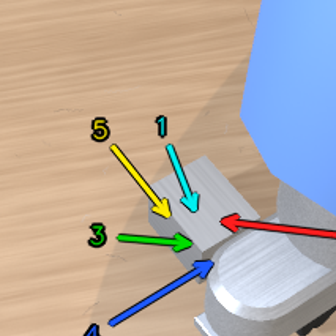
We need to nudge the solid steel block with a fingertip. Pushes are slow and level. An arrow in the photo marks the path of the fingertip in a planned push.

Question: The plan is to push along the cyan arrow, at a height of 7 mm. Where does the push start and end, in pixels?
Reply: From (169, 146) to (194, 209)

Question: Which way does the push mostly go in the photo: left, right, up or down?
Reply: down

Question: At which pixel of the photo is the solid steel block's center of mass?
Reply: (201, 219)

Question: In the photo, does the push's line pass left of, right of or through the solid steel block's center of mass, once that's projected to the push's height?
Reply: Through it

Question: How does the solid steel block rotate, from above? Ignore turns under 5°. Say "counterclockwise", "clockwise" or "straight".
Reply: straight
